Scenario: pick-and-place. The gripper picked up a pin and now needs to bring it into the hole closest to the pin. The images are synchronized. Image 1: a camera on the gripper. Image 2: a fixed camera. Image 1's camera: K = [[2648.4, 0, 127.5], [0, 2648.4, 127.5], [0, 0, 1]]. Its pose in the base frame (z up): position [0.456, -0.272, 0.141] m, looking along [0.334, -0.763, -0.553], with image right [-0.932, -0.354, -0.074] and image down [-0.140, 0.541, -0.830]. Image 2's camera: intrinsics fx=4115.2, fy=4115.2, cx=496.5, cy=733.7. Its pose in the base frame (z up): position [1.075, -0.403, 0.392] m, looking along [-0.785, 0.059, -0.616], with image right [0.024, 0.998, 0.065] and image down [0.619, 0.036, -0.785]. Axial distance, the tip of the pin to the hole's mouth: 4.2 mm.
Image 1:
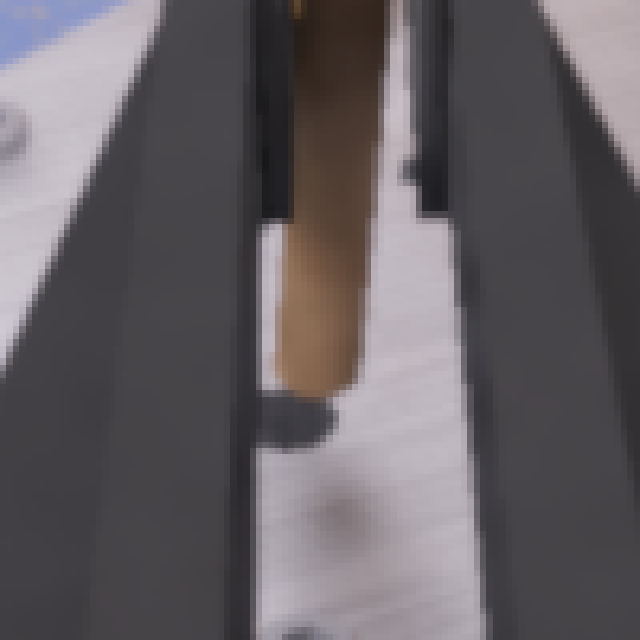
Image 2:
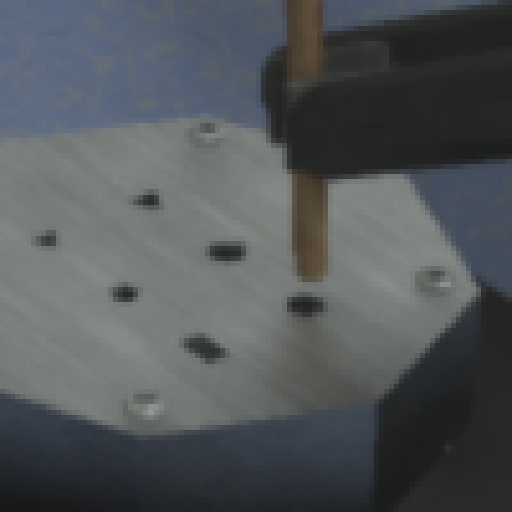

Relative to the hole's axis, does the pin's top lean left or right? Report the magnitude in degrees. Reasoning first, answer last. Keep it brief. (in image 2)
Tip at (311, 276)
30 mm back along its center line: (306, 108)
If it were straight, that would be at (318, 115)
The difference has a component of 12.3 px left
At about 6.28 px/mm, that's 12.3 / 6.28 = 2.0 mm
Its top leans asin(2.0 / 30) = 4° that way, so its tip points right
Answer: Left, 4 deg
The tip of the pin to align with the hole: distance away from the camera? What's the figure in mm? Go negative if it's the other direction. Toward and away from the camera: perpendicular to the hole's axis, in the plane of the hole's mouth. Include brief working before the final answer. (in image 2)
Image 2: tip at (311, 276), hole at (306, 305)
Image 1: tip at (316, 382), hole at (288, 419)
Let g be the gap along the axis, d the offset away from image 2's camera, and s the offset to the right in image 2
s ≈ 0.7 mm
In image 2 it looks 4.8 mm out along the axis: 0.85 g + 0.53 d = 4.8
In image 1 it looks 1.9 mm across the axis (right is positive): 0.94 d - 0.35 s = 1.9
Solving: g = 4.2 mm, d = 2.3 mm
Answer: -2.3
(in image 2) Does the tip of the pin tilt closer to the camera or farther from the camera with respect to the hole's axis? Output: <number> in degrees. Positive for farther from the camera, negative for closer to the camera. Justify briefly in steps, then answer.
Tip at (311, 276)
30 mm back along its center line: (306, 108)
If it were straight, that would be at (318, 115)
The difference has a component of 7.5 px farther from the camera
At about 3.14 px/mm, that's 7.5 / 3.14 = 2.4 mm
Its top leans asin(2.4 / 30) = 5° that way, so its tip points closer to the camera
Answer: -5
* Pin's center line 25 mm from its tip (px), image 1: (342, 43)
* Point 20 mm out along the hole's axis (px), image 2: (310, 200)
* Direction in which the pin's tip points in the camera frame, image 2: [0.00, 0.83, 0.55]
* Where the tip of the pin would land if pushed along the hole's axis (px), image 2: (310, 298)
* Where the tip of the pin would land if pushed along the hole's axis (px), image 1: (318, 432)
